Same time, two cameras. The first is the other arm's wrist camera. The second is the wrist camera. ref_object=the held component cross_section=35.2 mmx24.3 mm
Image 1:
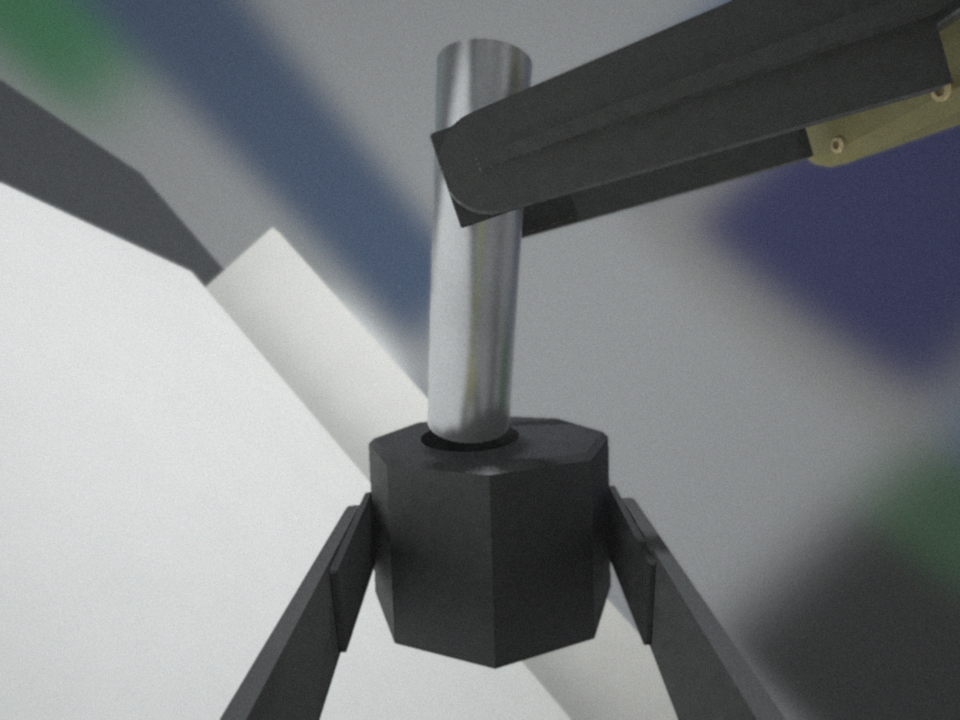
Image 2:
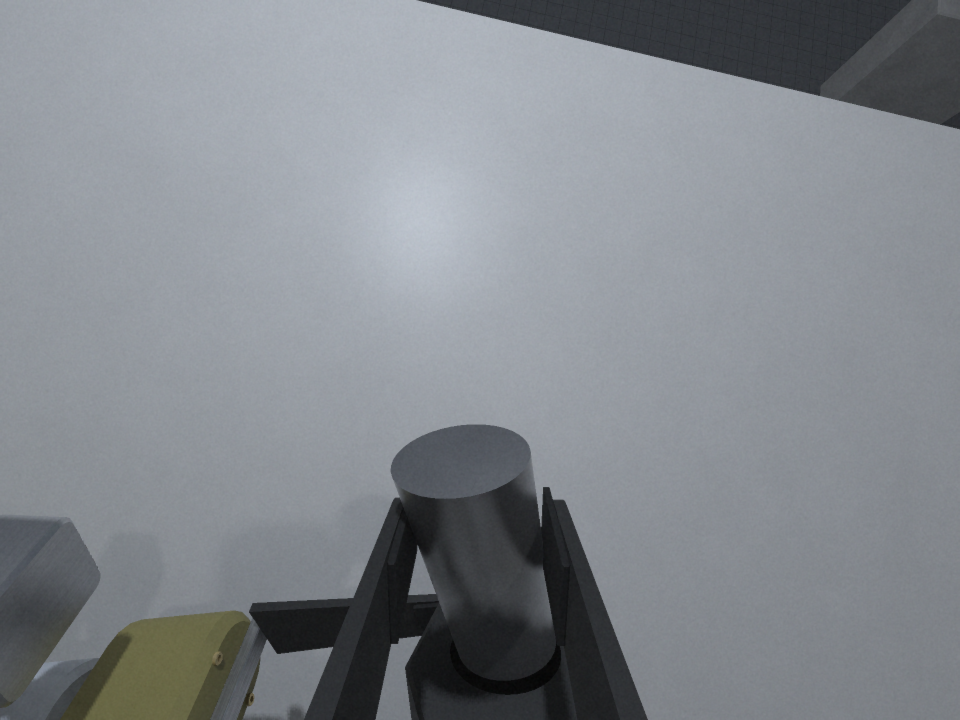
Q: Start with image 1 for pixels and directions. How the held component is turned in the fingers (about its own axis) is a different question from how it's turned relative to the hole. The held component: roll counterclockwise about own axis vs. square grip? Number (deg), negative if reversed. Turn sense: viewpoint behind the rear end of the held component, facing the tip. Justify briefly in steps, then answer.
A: Across its tip, its midline runs from (428, 418) to (509, 422)
Square in the fingers, that would run from (428, 418) to (509, 422)
So it's rolled about 0°
=> 0

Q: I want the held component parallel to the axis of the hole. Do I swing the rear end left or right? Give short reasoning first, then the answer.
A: Tip at (468, 420)
50 mm back along its center line: (476, 247)
If it were straight, that would be at (463, 249)
The difference has a component of 13.0 px right
At about 3.54 px/mm, that's 13.0 / 3.54 = 3.7 mm
Its rear end leans asin(3.7 / 50) = 4° that way, so its tip points left
=> Left

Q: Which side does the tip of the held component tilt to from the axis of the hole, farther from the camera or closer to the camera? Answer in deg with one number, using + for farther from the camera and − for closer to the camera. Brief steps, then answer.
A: If it were straight, the held component would be seen about 80° from end-on
It's seen about 70° from end-on
Its rear end leans 80 - 70 = 10° closer to the camera, so its tip points farther from the camera
=> 10

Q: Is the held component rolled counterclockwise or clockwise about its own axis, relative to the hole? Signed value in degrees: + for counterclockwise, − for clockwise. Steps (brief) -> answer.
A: Across its tip, its midline runs from (428, 418) to (509, 422)
Matched to the hole, that would run from (428, 418) to (509, 422)
So it's rolled about 0°
=> 0

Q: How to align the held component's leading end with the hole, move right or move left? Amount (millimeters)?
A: Right, 0.3 mm

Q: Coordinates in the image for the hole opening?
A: (470, 435)

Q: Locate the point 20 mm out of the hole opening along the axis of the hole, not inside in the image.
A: (468, 368)

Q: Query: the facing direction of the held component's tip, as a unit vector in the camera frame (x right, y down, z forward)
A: [-0.05, 0.97, 0.22]

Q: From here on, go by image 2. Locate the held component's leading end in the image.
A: (506, 643)

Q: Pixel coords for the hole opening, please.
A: (505, 650)

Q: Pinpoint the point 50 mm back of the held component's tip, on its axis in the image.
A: (486, 562)

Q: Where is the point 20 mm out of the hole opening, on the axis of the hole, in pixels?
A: (507, 618)

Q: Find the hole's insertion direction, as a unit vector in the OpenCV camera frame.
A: [-0.01, 0.86, 0.51]

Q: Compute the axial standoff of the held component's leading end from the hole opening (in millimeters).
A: 4.5 mm

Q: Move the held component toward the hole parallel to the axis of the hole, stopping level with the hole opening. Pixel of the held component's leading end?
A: (505, 650)

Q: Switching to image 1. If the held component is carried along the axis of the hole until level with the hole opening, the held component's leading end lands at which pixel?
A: (469, 435)

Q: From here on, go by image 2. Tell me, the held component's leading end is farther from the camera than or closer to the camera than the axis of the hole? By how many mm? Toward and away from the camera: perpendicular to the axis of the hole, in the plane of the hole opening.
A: Farther, 0.3 mm
